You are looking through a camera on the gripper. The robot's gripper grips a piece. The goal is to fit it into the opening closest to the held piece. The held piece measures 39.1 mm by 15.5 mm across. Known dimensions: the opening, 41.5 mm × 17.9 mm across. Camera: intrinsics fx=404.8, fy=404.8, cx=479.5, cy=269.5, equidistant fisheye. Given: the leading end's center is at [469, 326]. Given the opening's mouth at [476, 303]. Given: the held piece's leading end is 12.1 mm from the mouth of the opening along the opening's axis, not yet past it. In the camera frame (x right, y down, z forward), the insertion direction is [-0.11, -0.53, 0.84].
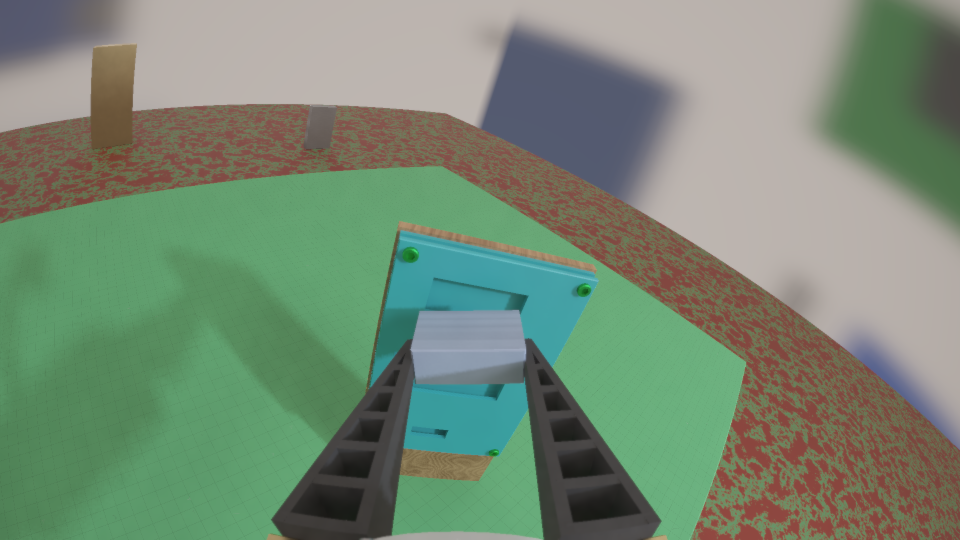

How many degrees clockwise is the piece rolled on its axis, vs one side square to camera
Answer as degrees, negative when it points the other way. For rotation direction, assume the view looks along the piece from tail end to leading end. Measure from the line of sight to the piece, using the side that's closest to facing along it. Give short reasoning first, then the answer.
Across its leading end, its midline runs from [422, 326] to [516, 325]
Square to the camera, that would run from [422, 325] to [516, 327]
So it's rolled about 2° counterclockwise
Answer: -2
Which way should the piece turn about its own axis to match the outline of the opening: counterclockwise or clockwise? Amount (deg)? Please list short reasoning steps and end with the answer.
Across its leading end, its midline runs from [422, 326] to [516, 325]
Matched to the opening, that would run from [423, 315] to [514, 337]
So it's rolled about 17° counterclockwise
Answer: clockwise, 17°
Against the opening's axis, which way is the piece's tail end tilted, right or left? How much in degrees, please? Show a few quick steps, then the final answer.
Leading end at [469, 326]
20 mm back along its center line: [468, 356]
If it were straight, that would be at [474, 361]
The difference has a component of 4.7 px left
At about 2.76 px/mm, that's 4.7 / 2.76 = 1.7 mm
Its tail end leans asin(1.7 / 20) = 5° that way, so its leading end points right
Answer: left, 5°
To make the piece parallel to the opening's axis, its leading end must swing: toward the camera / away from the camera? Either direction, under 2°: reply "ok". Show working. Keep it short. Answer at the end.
Leading end at [469, 326]
20 mm back along its center line: [468, 356]
If it were straight, that would be at [474, 361]
The difference has a component of 5.6 px toward the camera
At about 1.94 px/mm, that's 5.6 / 1.94 = 2.9 mm
Its tail end leans asin(2.9 / 20) = 8° that way, so its leading end points away from the camera
Answer: toward
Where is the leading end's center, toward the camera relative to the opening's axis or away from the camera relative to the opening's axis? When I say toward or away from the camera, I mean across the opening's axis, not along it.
away
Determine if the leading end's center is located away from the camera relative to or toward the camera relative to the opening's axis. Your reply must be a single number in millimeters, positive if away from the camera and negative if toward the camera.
1.6
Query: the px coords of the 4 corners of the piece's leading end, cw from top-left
[421, 311], [517, 310], [515, 340], [424, 341]
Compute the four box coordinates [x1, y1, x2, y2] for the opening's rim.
[424, 277, 528, 327]
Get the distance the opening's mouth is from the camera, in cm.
17.2 cm
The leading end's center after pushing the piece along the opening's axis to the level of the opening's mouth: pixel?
[467, 308]
